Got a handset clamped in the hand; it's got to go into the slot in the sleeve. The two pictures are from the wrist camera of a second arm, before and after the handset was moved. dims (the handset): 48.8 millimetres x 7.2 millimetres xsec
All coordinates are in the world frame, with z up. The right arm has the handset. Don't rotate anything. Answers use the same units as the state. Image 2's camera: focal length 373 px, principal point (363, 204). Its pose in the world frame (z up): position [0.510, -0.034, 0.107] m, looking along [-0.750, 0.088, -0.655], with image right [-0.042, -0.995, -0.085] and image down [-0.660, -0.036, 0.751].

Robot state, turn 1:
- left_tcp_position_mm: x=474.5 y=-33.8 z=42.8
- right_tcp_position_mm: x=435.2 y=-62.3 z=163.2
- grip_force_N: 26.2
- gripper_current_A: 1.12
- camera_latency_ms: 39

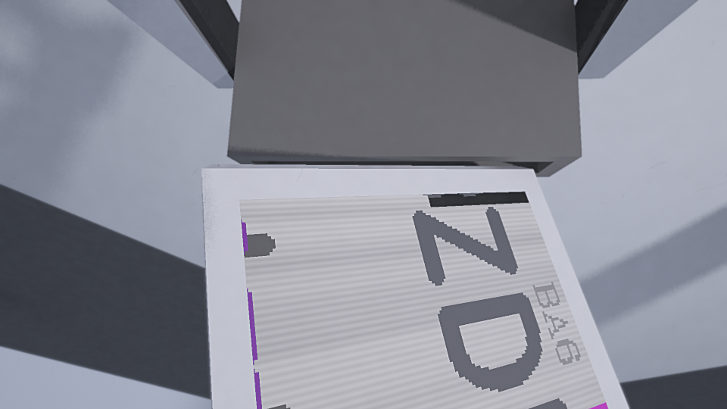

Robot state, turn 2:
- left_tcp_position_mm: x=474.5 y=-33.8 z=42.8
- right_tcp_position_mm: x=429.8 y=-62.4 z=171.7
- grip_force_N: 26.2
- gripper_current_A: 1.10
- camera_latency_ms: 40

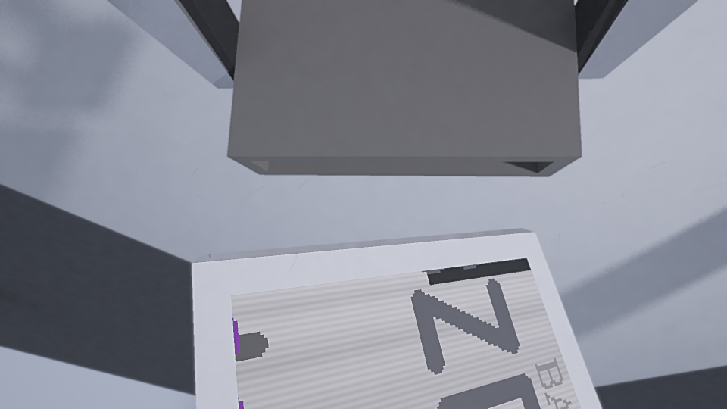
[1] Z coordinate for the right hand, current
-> 171.7 mm

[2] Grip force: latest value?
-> 26.2 N

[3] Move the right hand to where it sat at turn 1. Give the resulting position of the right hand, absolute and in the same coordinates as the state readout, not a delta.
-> x=435.2 y=-62.3 z=163.2

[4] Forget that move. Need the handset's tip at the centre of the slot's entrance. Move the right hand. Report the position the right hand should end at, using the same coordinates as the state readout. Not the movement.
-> x=427.8 y=-63.3 z=153.9
